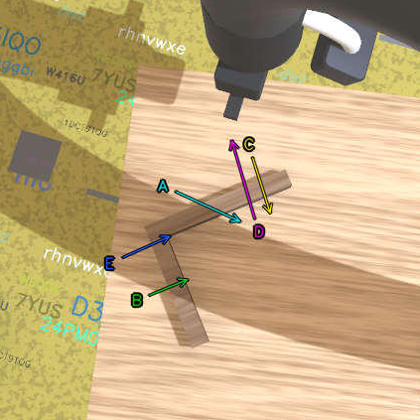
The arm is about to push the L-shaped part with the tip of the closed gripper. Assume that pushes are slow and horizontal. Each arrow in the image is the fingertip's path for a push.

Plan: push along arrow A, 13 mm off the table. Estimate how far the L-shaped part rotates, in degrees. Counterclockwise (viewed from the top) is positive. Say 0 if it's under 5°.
-23

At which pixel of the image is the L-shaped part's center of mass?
[202, 242]

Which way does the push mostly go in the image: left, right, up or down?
right

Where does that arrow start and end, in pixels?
From [175, 191] to [239, 221]
